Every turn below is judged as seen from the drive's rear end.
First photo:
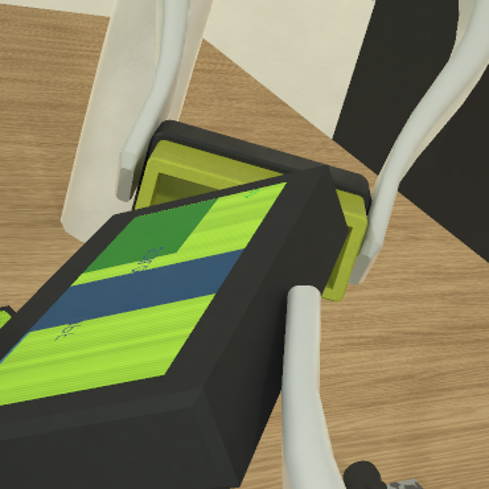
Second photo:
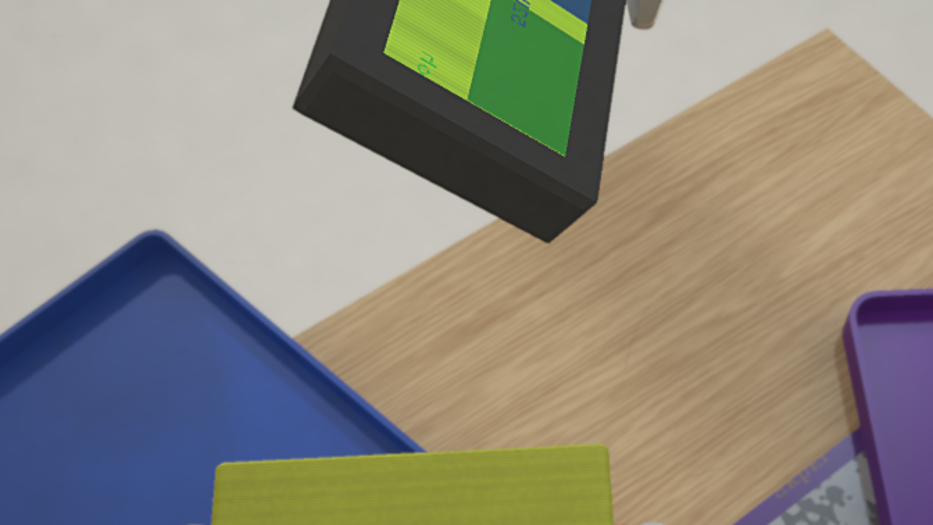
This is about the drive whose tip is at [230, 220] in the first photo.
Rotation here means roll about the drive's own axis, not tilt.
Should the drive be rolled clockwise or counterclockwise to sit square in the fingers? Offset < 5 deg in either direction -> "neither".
Clockwise
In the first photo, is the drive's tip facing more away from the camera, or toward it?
Away
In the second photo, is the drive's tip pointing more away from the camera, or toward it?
Toward
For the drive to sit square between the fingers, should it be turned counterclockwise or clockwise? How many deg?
Clockwise, 18 deg
